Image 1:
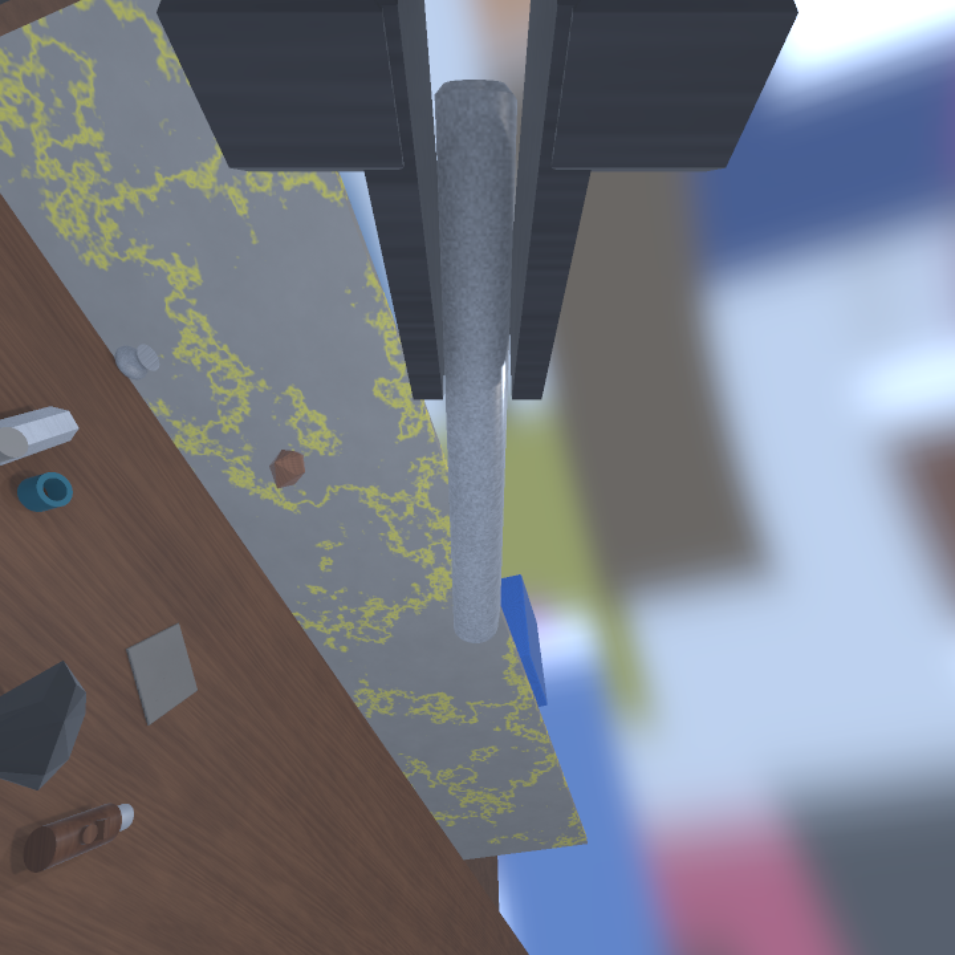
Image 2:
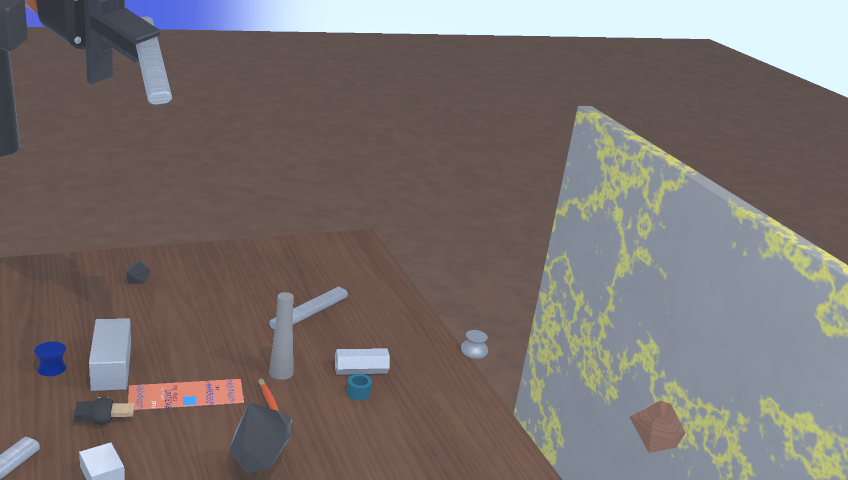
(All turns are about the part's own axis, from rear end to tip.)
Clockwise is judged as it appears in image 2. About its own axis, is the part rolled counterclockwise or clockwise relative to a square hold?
counterclockwise

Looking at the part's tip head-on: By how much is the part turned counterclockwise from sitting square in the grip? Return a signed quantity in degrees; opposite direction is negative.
7.9

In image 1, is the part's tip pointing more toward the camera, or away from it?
away
